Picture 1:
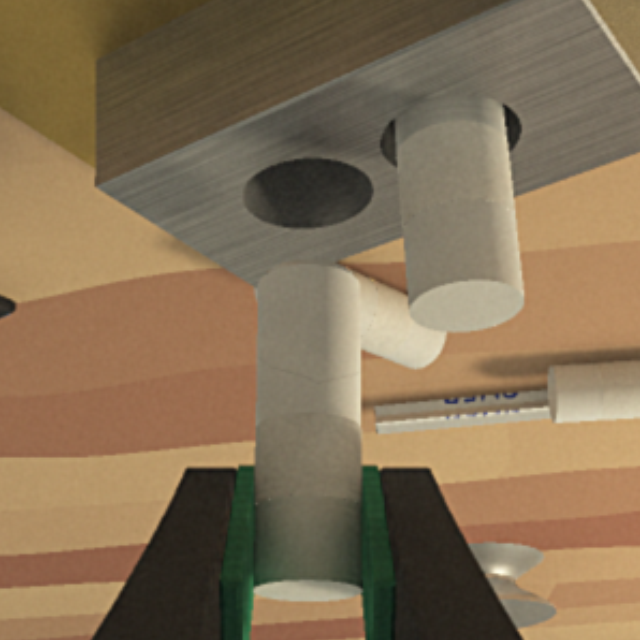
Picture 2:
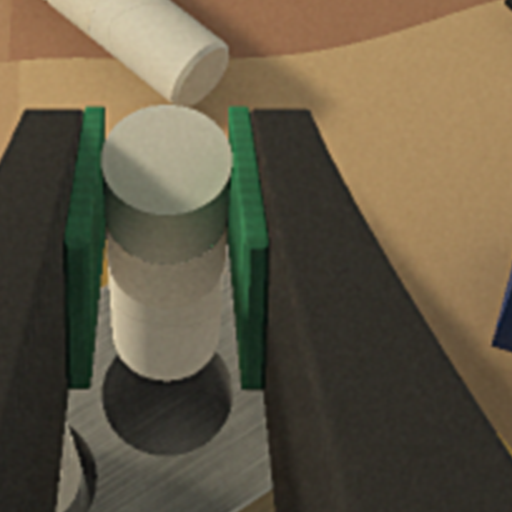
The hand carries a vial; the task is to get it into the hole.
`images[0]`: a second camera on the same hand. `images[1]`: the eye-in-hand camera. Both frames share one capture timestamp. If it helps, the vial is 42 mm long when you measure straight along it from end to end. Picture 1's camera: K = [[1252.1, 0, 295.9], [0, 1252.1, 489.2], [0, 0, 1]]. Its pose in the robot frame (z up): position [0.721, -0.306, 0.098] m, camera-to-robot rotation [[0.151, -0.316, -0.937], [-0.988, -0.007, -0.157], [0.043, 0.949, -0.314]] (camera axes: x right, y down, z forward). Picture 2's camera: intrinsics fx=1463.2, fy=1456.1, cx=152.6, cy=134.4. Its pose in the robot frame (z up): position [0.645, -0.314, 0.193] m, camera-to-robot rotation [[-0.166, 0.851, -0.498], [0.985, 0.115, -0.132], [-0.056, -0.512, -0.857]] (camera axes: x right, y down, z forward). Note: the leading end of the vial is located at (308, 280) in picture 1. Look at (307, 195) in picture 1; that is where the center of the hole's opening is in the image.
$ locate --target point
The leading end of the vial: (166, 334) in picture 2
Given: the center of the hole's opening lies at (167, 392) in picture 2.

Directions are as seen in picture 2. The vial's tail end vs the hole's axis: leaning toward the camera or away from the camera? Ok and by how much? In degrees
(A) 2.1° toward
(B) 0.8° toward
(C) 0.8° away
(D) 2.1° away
D
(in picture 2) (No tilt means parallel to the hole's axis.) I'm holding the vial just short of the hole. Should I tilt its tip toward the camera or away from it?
Away from the camera.
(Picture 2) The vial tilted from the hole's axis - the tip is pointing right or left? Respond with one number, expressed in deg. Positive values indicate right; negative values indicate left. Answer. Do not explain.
-3.1
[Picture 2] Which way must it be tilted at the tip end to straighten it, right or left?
right
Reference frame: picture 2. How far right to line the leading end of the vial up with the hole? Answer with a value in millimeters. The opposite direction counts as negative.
-1
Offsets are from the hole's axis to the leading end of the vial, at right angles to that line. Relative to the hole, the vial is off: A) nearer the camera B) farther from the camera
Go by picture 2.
B
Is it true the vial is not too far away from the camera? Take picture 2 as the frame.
No
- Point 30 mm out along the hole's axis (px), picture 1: (318, 403)
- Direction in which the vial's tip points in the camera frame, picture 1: [0.01, -0.96, 0.27]
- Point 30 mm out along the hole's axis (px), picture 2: (155, 299)
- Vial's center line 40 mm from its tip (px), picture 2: (166, 170)
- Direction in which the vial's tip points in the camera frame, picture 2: [0.01, 0.55, 0.84]
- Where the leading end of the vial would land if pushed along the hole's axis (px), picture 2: (169, 365)
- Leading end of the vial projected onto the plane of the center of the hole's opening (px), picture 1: (305, 210)
